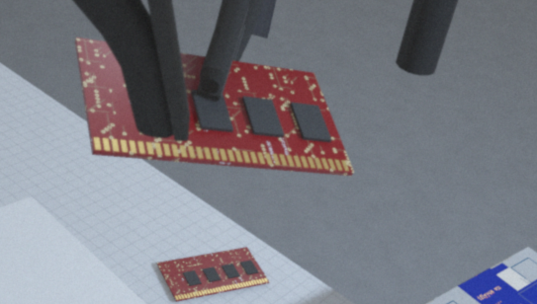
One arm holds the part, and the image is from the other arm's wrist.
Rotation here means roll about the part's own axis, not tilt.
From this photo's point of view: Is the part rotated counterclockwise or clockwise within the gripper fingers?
Clockwise

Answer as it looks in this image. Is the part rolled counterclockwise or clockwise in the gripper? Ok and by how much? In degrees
Clockwise, 14°

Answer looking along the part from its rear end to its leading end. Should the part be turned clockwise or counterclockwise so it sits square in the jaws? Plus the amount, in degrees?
Clockwise, 14°
